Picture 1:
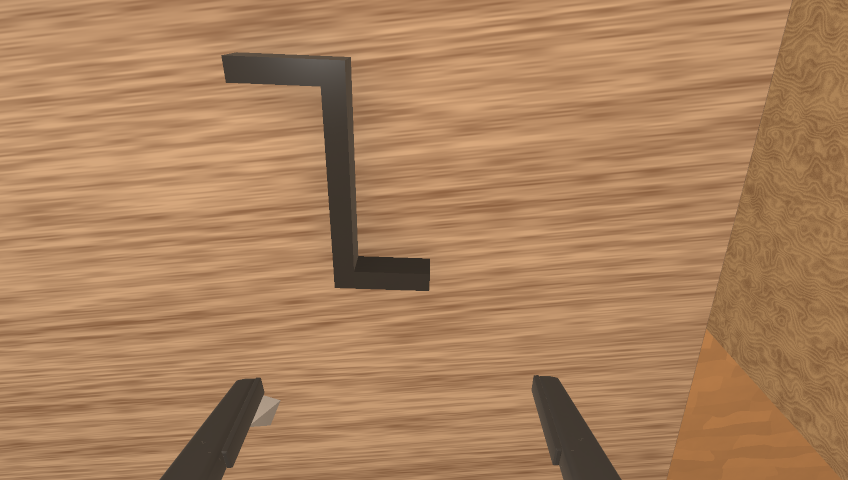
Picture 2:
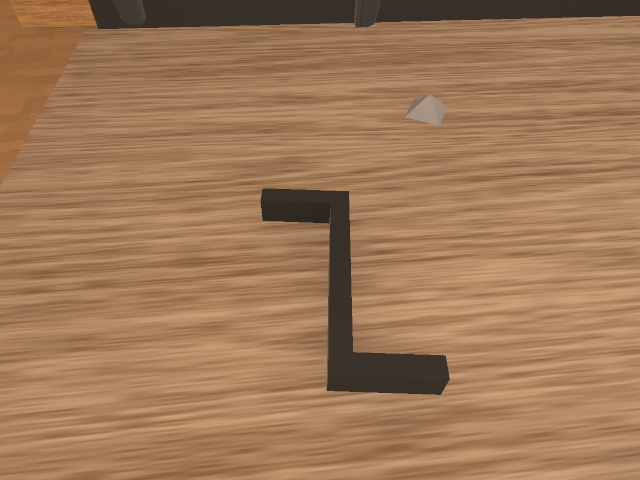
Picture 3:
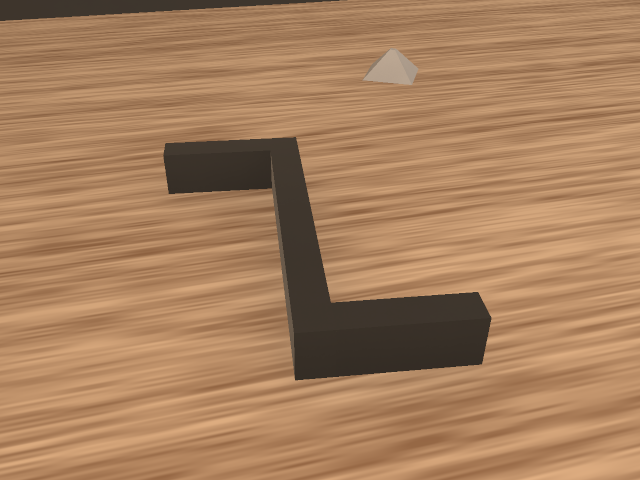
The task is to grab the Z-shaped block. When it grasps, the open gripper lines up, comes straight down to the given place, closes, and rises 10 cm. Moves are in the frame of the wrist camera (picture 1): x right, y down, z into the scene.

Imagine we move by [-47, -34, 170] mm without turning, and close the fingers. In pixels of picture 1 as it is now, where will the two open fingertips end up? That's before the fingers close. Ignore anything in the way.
[287, 257] and [407, 255]

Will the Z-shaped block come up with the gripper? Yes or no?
Yes
